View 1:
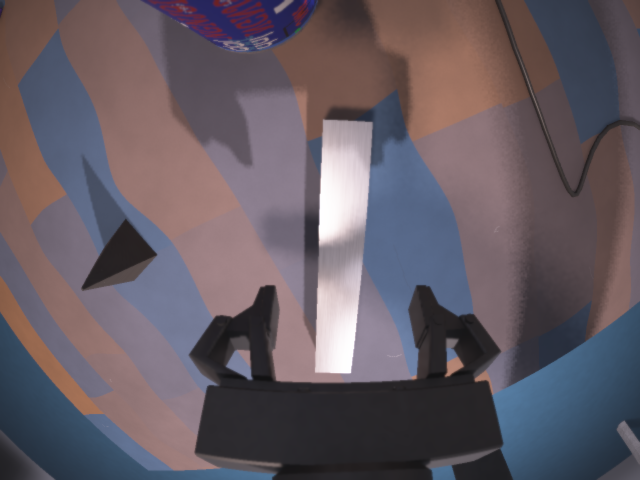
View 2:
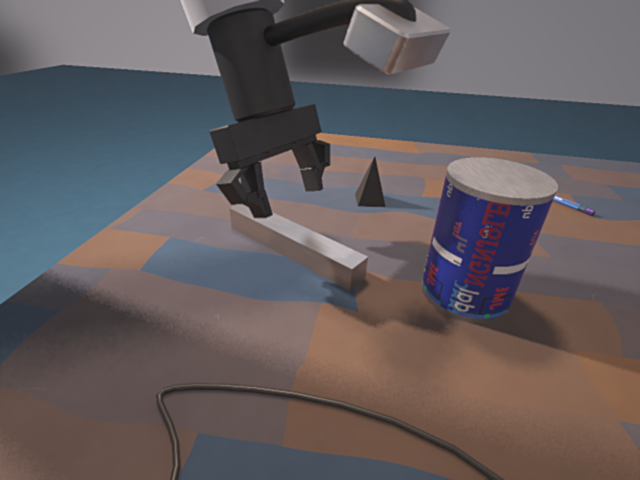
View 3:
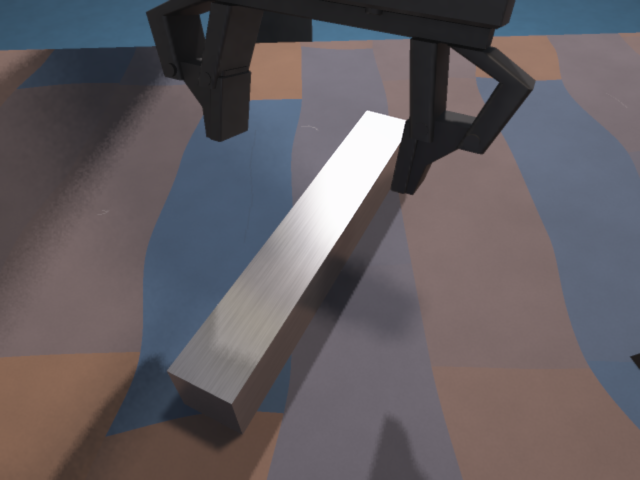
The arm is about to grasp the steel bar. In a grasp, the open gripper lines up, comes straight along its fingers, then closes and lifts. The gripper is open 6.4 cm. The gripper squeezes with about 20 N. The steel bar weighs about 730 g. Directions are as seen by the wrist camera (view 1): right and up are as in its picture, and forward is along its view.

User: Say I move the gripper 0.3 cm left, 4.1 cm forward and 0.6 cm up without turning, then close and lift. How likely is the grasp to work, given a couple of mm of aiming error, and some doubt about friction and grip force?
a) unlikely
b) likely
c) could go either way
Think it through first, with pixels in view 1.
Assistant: Open fingertips: (282, 275) and (388, 276)
Their height above the table: 1.4 cm
Way in: clear.
The fingers overlap it by 1.4 cm from their tips.
Width at the pads: 2.4 cm
Once gripped, the pads press on it head-on.
Weight: about 730 g
Center of mass: (339, 260)
The pads can hold that.
Answer: b

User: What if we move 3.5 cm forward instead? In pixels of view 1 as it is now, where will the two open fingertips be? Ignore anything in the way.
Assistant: (285, 287) and (394, 287)

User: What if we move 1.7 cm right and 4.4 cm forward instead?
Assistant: (315, 285) and (417, 284)

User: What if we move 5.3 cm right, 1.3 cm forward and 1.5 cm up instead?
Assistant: (384, 265) and (492, 263)

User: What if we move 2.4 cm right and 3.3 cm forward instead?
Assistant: (326, 287) and (433, 286)

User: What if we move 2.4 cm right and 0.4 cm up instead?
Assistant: (329, 290) and (457, 288)

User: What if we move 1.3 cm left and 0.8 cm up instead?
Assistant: (251, 280) and (386, 281)

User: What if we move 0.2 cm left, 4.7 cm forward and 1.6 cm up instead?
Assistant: (283, 258) and (387, 258)

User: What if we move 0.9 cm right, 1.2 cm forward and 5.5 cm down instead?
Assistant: (300, 391) and (415, 388)
